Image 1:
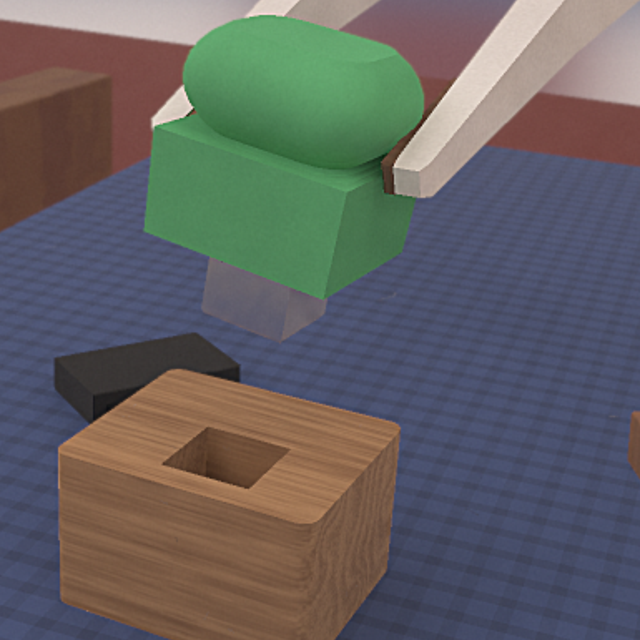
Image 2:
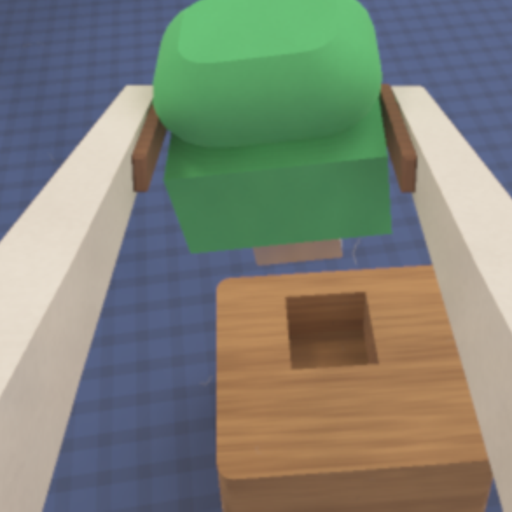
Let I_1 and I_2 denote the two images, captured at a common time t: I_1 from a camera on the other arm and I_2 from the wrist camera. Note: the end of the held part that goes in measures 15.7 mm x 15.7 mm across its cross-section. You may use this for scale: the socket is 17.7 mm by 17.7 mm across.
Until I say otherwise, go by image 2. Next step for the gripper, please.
Swing the held part's top 7 degrees right, pivoting on its bottom. Twist it 4 degrees counterclockwise, as seen from its top. Move the held part 6 mm right. Then guide it straight in.
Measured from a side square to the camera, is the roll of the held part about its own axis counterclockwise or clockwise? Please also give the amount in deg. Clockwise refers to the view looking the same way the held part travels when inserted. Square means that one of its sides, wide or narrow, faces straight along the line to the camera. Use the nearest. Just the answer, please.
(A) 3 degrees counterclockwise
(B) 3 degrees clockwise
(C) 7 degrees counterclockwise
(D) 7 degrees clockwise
D
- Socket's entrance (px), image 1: (227, 456)
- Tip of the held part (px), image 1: (263, 314)
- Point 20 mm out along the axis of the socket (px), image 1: (231, 356)
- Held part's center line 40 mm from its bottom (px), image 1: (304, 88)
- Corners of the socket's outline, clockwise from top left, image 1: (160, 464), (207, 426), (291, 448), (248, 489)
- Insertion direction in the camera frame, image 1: [-0.05, 0.92, 0.39]
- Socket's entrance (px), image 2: (330, 328)
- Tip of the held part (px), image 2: (299, 229)
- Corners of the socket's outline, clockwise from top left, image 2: (285, 296), (365, 291), (379, 363), (291, 369)
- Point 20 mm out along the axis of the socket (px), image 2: (331, 265)
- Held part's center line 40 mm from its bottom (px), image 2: (266, 63)
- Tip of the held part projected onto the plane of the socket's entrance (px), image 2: (299, 326)
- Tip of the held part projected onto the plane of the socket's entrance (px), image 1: (255, 467)
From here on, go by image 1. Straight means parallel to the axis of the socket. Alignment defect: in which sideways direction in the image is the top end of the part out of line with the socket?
Right
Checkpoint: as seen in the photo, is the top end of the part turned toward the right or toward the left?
right
